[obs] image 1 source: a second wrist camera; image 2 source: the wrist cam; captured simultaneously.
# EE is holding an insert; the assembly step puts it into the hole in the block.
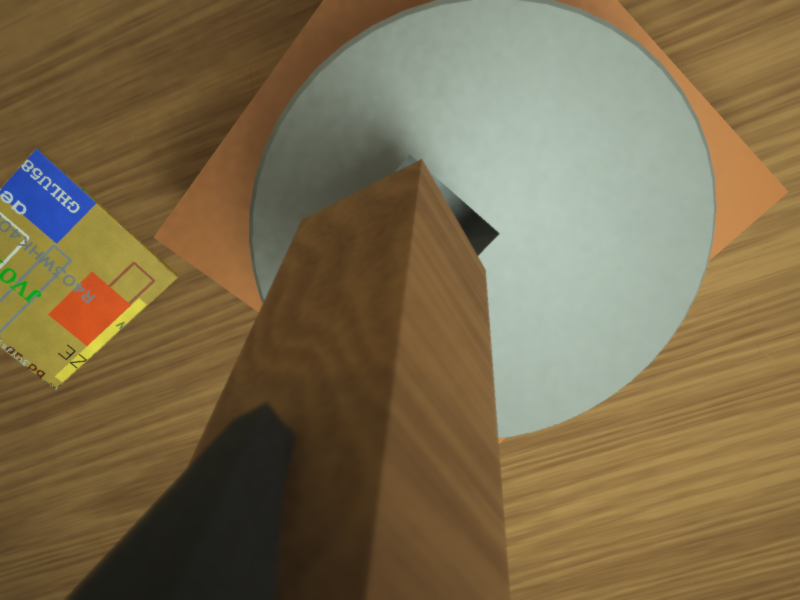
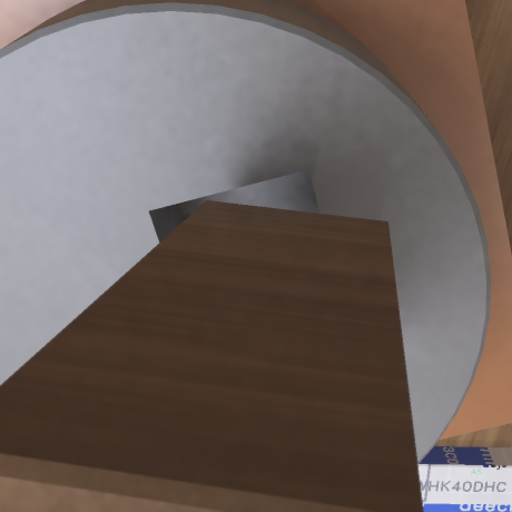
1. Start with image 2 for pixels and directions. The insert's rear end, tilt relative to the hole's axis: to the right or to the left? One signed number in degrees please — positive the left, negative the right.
8
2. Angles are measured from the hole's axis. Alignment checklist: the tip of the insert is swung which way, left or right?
right
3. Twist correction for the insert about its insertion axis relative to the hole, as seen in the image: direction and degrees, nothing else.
counterclockwise 20°
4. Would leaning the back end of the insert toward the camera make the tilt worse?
Yes
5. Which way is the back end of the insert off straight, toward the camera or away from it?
Toward the camera, by 11°.
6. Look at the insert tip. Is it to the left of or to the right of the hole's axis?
Right
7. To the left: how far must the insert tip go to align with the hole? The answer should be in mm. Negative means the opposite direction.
8.4
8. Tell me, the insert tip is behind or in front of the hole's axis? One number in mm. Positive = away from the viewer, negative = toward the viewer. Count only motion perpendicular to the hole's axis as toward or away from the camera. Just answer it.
-1.6
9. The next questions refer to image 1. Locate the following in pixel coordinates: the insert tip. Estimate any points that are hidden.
(395, 243)
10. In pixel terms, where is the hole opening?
(415, 239)
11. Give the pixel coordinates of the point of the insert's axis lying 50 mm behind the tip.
(375, 362)
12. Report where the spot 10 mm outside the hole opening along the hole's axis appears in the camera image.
(416, 249)
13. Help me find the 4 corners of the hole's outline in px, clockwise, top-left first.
(409, 154), (499, 233), (420, 315), (331, 245)
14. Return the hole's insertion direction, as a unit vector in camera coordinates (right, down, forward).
[0.00, -0.40, 0.92]
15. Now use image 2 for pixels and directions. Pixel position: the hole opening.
(250, 263)
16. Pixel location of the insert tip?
(288, 296)
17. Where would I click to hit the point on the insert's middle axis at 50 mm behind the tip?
(257, 388)
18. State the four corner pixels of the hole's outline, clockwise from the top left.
(148, 210), (308, 169), (346, 312), (196, 349)
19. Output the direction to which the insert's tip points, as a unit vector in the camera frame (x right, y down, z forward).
[0.12, -0.15, 0.98]
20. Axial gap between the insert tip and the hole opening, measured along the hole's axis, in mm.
21.1 mm
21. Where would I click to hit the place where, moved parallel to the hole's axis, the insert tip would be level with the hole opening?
(284, 255)
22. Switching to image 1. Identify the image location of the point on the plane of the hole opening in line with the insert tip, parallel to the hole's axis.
(396, 222)
